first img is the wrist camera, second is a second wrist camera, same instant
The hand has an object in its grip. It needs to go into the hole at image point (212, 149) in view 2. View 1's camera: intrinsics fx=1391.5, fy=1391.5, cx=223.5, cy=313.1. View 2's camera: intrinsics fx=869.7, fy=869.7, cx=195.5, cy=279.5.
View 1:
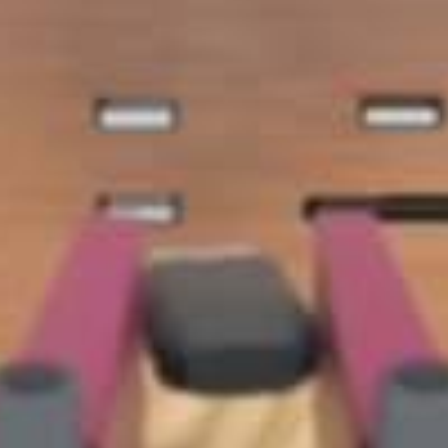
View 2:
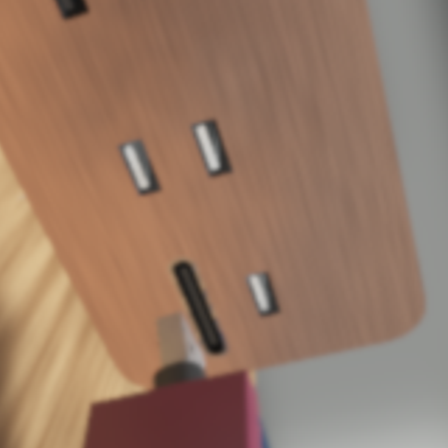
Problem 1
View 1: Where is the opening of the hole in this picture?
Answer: [135, 113]
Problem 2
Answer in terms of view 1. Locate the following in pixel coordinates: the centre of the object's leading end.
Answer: [202, 265]
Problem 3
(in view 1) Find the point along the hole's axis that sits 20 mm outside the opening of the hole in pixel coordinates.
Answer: [126, 150]
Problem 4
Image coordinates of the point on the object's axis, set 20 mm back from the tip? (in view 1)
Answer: [220, 310]
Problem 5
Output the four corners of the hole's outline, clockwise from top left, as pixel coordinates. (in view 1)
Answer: [91, 96], [179, 95], [179, 130], [93, 130]
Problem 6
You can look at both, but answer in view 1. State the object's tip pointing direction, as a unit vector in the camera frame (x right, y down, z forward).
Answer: [-0.11, -0.27, 0.96]
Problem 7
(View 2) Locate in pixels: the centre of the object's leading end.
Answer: [179, 336]
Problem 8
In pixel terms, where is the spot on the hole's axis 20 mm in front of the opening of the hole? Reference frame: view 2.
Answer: [212, 208]
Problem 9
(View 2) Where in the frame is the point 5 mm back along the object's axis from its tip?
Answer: [182, 359]
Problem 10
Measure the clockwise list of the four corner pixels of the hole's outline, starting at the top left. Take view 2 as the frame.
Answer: [189, 124], [215, 117], [234, 172], [209, 178]
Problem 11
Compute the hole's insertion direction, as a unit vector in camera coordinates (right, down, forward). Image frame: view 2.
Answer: [0.01, -0.63, 0.77]
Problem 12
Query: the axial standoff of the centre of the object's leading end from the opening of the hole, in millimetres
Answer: 39.5
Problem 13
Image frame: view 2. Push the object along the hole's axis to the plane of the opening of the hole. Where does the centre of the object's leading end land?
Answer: [184, 202]
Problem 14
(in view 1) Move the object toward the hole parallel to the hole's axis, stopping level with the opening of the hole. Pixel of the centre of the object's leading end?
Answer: [206, 172]
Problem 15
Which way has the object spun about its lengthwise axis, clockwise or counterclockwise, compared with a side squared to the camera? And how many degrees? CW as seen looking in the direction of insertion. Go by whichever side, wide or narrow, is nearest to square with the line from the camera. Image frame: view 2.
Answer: 12° counterclockwise
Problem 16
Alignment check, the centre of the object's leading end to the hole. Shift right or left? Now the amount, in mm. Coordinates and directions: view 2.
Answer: 5.3 mm right
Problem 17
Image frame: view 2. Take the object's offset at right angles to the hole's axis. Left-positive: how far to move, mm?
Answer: -5.3 mm
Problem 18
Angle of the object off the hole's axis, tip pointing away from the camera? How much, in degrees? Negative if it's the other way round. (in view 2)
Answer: -4
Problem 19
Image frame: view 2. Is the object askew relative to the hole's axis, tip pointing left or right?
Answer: left
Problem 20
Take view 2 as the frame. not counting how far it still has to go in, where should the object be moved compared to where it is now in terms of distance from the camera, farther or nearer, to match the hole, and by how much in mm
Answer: nearer, 12.5 mm
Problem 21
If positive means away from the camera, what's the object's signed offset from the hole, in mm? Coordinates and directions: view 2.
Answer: +12.5 mm
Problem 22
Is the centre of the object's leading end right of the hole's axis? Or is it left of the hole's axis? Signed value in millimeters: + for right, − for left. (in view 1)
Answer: 11.4
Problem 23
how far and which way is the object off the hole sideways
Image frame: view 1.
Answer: 11.4 mm right
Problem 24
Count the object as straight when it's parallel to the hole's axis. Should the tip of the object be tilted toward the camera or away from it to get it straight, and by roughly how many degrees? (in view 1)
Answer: Toward the camera, 7°
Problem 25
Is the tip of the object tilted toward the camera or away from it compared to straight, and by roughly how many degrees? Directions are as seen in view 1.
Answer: Away from the camera, 7°
